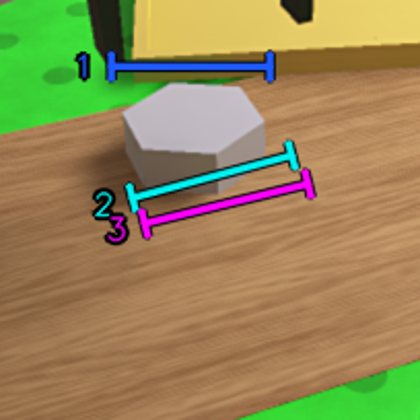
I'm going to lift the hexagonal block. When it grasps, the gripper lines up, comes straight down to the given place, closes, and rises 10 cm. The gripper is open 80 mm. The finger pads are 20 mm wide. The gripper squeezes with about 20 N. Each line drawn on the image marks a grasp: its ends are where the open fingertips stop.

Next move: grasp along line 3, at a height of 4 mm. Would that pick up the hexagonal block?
No
